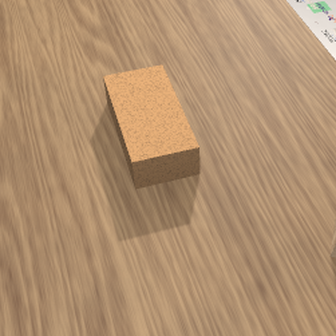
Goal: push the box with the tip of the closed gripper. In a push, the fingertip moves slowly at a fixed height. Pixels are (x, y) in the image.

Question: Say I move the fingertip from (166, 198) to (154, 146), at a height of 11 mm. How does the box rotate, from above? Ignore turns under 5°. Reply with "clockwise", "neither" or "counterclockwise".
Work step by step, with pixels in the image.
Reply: In the image, it goes mostly up.
The center of mass is at (149, 123).
The push's line passes through the center of mass.
Pushing up, through the center of mass, slides it with almost no turn.
Answer: neither
